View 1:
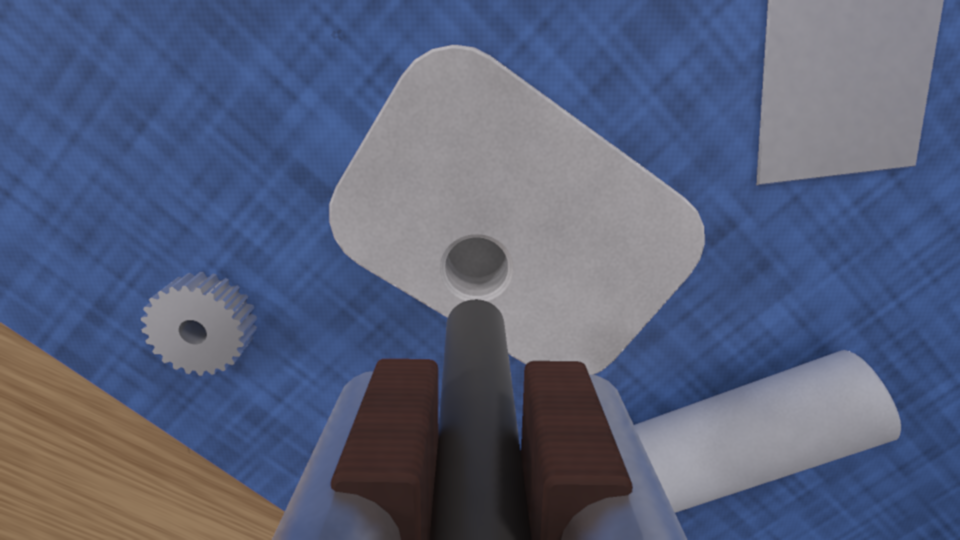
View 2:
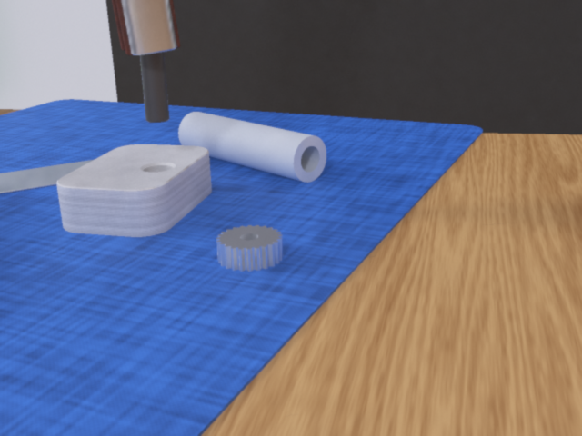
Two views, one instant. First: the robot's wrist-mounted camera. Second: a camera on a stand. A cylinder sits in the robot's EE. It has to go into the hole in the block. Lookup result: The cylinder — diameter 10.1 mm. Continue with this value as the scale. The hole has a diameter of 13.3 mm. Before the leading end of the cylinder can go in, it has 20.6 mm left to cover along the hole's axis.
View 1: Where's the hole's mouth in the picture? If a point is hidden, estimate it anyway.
(476, 269)
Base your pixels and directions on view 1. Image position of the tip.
(475, 323)
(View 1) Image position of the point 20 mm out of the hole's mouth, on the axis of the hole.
(475, 312)
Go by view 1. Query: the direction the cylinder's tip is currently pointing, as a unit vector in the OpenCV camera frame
[-0.02, -0.39, 0.92]
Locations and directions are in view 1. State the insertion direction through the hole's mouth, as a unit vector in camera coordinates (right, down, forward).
[0.00, -0.38, 0.93]
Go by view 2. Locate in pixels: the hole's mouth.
(158, 167)
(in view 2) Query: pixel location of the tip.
(157, 120)
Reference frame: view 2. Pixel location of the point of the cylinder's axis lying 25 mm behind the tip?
(152, 61)
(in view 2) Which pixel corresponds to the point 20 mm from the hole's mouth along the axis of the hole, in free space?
(153, 122)
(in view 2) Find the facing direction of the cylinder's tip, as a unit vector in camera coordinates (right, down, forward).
[0.03, 0.95, 0.32]
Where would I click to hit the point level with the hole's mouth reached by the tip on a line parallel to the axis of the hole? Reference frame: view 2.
(162, 166)
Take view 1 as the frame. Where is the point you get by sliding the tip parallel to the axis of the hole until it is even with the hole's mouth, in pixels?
(476, 277)
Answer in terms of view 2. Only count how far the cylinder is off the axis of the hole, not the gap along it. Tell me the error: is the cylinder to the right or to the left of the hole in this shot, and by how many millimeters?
To the right, 1.9 millimeters
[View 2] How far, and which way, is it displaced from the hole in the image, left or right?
1.9 mm right
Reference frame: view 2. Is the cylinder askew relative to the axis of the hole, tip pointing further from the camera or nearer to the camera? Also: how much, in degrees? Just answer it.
Nearer, 1 degree
